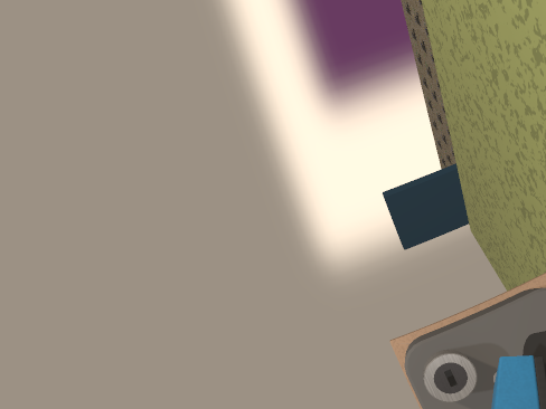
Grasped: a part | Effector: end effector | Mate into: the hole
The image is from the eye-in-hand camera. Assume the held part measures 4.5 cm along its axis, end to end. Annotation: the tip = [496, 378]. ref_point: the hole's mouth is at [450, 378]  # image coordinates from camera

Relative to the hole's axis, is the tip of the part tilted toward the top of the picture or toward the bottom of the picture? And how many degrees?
Unclear from this view: probably between 46.0° up and 38.0° down. A closer look or another angle would help.
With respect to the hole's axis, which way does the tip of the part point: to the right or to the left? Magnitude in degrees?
Can't tell exactly from this view: somewhere between 51.0° left and 33.0° right. I'd look again from closer, or from another side.
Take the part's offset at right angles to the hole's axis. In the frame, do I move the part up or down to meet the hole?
down
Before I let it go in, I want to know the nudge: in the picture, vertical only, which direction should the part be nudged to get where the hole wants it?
Down
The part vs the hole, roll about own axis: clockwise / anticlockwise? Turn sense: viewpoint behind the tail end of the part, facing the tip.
clockwise
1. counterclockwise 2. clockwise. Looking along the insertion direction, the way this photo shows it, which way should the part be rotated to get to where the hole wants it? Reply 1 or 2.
1
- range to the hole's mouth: 18.2 cm
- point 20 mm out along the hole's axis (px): [455, 388]
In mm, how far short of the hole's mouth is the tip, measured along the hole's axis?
Can't tell exactly when looking along the axis: probably 16 to 36 mm. A look from the side would settle it.
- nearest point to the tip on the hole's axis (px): [458, 395]
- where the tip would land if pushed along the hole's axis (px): [482, 364]
